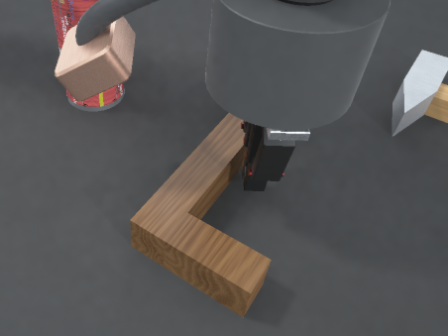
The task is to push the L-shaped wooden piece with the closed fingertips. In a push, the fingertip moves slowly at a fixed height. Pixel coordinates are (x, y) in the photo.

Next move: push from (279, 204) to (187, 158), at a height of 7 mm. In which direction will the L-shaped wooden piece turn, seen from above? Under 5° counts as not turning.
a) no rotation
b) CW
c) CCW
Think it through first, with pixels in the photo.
In the photo, it goes mostly left.
The center of mass is at (214, 185). Projected to the push's height, it's at (213, 192).
The push's line passes above the center of mass.
Pushing left, above the center of mass, turns it counterclockwise.
Answer: c
